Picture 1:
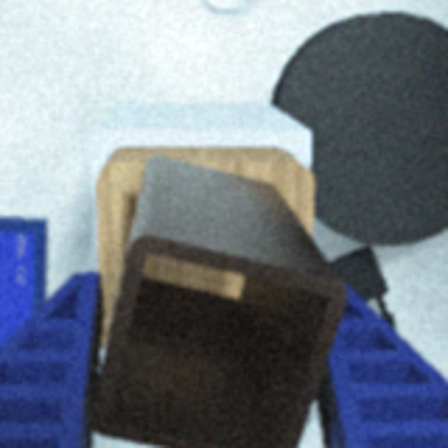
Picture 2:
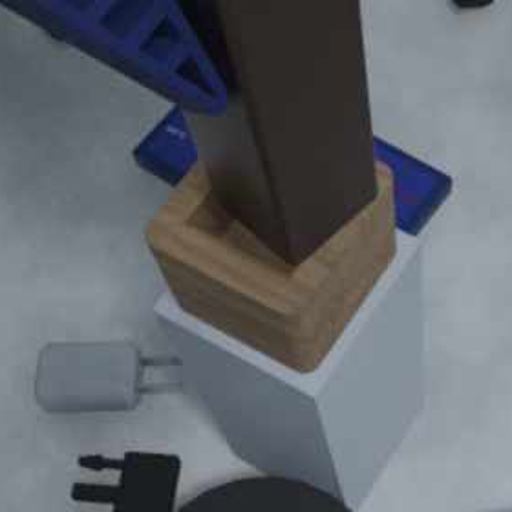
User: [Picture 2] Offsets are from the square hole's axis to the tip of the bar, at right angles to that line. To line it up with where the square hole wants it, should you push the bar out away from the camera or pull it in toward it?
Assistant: Push out
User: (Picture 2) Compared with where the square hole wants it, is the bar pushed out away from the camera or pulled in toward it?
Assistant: Pulled in
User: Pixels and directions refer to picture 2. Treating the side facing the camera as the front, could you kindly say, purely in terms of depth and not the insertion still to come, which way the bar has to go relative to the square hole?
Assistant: Toward the back
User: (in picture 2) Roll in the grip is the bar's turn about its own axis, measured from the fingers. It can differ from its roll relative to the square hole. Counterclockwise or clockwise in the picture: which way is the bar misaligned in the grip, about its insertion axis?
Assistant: clockwise
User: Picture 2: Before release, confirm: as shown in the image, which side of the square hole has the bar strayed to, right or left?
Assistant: Right
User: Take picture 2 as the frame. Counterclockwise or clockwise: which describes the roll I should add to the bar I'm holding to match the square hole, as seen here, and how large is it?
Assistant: Counterclockwise, 13.7°.
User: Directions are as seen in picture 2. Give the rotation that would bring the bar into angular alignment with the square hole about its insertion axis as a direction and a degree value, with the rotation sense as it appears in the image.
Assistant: anticlockwise 13.7 deg
